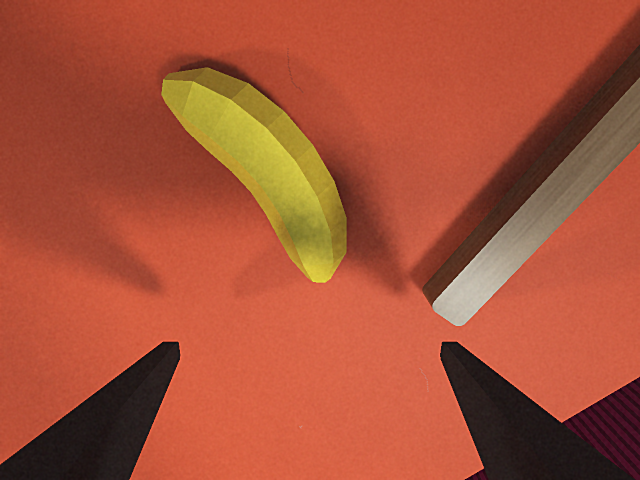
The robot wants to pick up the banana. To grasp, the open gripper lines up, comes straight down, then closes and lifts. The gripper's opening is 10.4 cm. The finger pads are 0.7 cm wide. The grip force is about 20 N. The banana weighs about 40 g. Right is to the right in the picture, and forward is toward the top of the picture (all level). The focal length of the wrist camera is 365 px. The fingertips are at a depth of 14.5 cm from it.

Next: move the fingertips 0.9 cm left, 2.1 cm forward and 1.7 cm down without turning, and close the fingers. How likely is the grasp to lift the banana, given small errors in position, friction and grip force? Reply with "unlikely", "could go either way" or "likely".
unlikely
